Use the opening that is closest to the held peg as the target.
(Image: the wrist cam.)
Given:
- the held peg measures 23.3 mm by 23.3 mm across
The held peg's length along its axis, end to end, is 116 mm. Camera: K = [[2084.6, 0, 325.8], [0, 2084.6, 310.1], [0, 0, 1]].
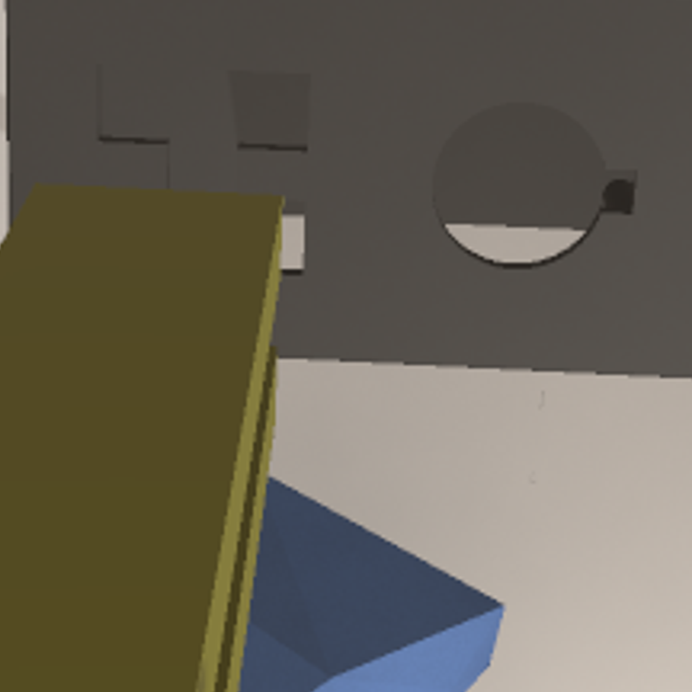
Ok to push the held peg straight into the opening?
Yes. It's lined up and straight, so guide it straight in.
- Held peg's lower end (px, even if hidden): (158, 302)
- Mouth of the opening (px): (201, 171)
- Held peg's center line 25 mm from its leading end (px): (126, 402)
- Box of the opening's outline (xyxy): [97, 64, 309, 275]
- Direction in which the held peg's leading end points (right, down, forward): [0.03, -0.34, 0.94]
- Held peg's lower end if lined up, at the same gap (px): (160, 300)
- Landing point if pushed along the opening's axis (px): (200, 173)
